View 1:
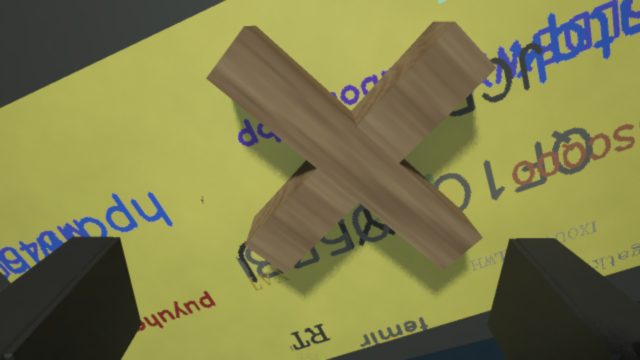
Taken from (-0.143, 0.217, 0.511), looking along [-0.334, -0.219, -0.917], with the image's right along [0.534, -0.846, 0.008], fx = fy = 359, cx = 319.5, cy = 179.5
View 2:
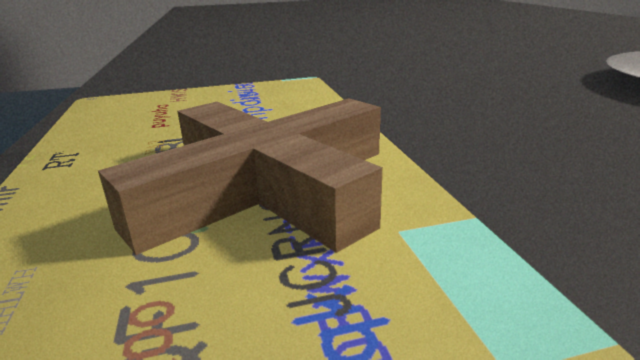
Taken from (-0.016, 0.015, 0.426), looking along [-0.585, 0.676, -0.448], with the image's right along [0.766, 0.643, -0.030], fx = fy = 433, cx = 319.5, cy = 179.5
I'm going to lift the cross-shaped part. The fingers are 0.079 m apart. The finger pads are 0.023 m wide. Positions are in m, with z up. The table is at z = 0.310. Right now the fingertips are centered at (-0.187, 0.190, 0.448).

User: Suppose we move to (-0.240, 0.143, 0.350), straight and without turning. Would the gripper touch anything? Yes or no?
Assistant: No

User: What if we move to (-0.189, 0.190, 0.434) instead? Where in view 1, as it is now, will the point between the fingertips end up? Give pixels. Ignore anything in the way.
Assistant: (311, 252)

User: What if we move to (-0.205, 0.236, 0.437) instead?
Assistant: (108, 219)

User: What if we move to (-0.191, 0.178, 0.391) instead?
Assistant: (337, 203)
